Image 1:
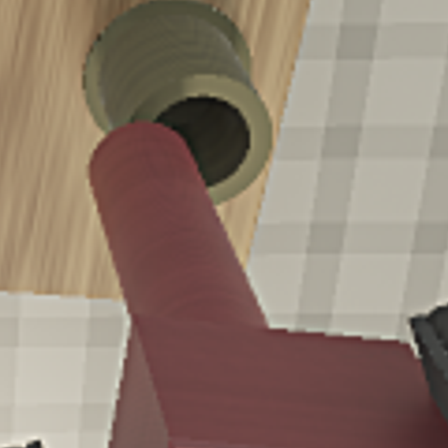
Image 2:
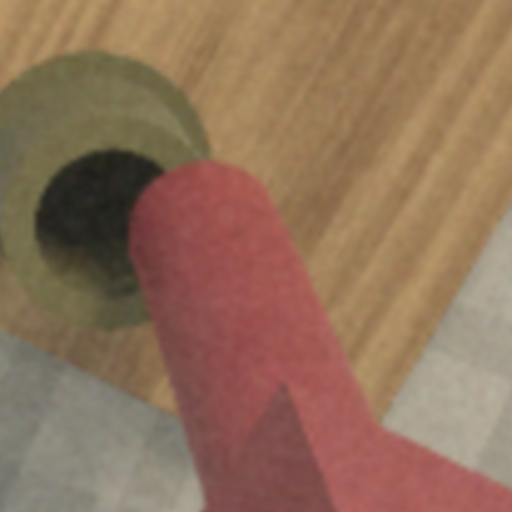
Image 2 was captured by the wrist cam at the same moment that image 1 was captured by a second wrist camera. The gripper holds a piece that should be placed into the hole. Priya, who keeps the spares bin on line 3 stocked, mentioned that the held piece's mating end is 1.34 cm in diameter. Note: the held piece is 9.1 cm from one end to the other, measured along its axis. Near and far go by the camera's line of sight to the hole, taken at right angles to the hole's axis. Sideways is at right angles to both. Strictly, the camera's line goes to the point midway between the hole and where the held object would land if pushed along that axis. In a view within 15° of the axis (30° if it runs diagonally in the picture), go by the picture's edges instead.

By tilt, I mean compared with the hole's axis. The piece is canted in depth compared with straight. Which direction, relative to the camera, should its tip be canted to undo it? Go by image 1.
Toward the camera
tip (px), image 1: (140, 170)
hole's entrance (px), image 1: (197, 143)
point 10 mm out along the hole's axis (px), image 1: (214, 180)
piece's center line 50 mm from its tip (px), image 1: (208, 352)
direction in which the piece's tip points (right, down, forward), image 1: [0.00, -0.37, 0.93]
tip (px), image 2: (204, 233)
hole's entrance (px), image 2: (110, 224)
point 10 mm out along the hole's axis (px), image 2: (122, 253)
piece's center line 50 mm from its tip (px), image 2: (301, 488)
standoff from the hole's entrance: 2 mm
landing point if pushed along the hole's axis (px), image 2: (201, 227)
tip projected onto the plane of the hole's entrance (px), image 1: (137, 162)

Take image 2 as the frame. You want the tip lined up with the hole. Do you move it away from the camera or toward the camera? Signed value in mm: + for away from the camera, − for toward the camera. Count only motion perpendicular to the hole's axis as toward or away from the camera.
-4

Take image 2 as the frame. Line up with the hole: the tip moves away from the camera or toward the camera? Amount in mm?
toward, 4 mm
